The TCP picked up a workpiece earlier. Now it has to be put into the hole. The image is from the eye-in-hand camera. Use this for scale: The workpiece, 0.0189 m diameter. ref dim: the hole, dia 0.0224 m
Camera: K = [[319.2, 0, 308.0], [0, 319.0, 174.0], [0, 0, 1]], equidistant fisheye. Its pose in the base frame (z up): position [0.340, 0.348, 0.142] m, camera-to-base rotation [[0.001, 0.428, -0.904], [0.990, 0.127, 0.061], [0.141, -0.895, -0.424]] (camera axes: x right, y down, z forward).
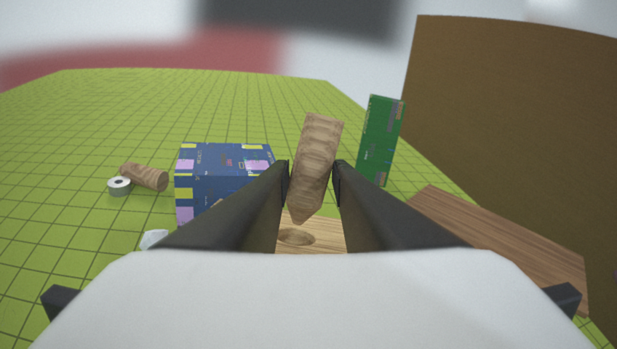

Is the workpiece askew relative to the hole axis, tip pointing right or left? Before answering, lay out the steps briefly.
Tip at (297, 223)
50 mm back along its center line: (323, 125)
If it were straight, that would be at (312, 123)
The difference has a component of 10.9 px right
At about 2.12 px/mm, that's 10.9 / 2.12 = 5.1 mm
Its tail end leans asin(5.1 / 50) = 6° that way, so its tip points left
Final answer: Left
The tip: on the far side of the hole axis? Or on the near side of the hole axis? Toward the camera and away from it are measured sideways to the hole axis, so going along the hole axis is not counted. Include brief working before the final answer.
Tip at (297, 223), hole at (295, 236)
Gap along the axis ≈ 11.5 mm
Pushed straight in, it lands at (293, 244)
Its miss has a component of 8.2 px to the near side
Scale that way ≈ 0.77 px/mm
Offset = 8.2 / 0.77 = 10.6 mm
Final answer: Near side
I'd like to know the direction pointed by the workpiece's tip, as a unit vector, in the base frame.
[0.29, -0.12, -0.95]
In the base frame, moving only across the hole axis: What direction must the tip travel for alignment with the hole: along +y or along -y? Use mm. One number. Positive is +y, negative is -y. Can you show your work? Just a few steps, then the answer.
Move right ≈ 0.1 mm, along [0.06, 1.00, 0.00]
Move to the far side ≈ 10.7 mm, along [-0.97, 0.05, -0.23]
y: 0.1 × 1.0 + 10.7 × 0.05 = 0.6 mm
Final answer: 0.6
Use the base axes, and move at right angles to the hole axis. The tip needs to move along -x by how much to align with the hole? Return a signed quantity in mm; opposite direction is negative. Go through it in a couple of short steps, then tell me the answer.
Move right ≈ 0.1 mm, along [0.06, 1.00, 0.00]
Move to the far side ≈ 10.7 mm, along [-0.97, 0.05, -0.23]
x: 0.1 × 0.06 + 10.7 × -0.97 = -10.4 mm
Final answer: 10.4
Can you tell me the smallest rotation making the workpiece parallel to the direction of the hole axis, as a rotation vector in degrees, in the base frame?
[6, 4, 1]
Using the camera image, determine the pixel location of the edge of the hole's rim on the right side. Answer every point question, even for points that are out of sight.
(315, 239)
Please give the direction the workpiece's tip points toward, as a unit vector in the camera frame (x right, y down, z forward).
[-0.26, 0.96, 0.13]
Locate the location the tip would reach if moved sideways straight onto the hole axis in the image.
(298, 216)
